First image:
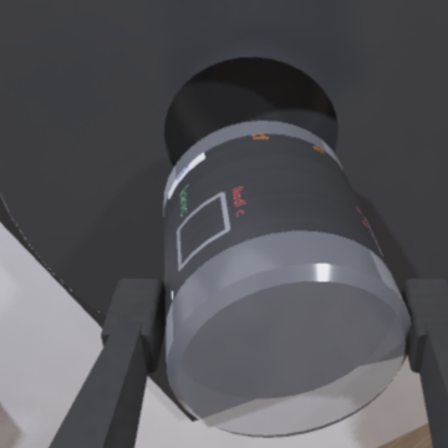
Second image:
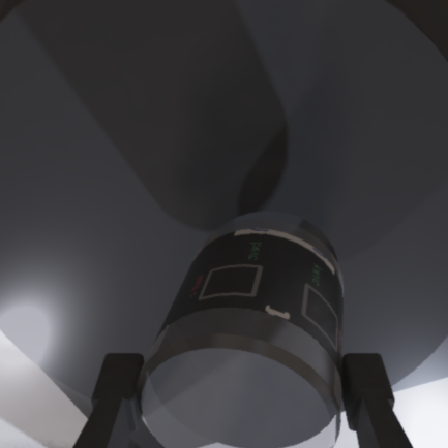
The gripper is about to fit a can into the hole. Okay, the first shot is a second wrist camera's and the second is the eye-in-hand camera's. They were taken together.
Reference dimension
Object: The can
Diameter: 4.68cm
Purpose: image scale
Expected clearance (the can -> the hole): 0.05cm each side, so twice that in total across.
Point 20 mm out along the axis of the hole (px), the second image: (267, 308)
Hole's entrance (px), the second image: (268, 272)
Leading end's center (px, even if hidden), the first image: (255, 196)
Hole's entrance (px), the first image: (252, 138)
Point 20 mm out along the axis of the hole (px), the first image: (252, 179)
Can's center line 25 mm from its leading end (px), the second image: (254, 334)
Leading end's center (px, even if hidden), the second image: (266, 282)
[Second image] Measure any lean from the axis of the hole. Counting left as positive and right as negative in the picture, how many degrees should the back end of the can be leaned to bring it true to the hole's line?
-7°
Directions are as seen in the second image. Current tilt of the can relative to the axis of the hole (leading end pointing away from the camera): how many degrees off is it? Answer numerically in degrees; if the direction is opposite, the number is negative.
0
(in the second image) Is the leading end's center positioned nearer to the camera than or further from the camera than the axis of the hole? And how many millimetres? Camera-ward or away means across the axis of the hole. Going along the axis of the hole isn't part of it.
8 mm nearer
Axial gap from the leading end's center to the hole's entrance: 17 mm
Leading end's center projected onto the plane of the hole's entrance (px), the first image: (254, 161)
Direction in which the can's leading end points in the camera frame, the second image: [0.17, -0.53, 0.83]
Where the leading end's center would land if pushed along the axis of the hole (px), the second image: (267, 253)
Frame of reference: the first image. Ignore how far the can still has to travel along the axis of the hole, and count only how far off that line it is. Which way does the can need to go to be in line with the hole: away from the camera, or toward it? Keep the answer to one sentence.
It needs to go toward the camera.
